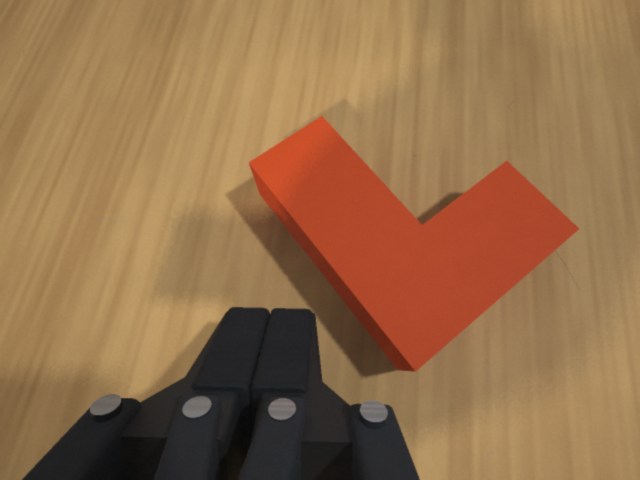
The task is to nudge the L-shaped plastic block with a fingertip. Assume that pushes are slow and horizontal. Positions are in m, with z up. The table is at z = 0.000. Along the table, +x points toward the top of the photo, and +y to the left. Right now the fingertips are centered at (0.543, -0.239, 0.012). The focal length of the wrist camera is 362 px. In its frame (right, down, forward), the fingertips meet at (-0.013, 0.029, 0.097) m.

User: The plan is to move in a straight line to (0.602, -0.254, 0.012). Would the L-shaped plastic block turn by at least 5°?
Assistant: Yes

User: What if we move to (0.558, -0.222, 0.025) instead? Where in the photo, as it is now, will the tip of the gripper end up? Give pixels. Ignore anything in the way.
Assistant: (196, 281)

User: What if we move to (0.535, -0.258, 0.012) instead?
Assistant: (341, 379)

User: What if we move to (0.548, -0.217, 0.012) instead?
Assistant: (190, 325)
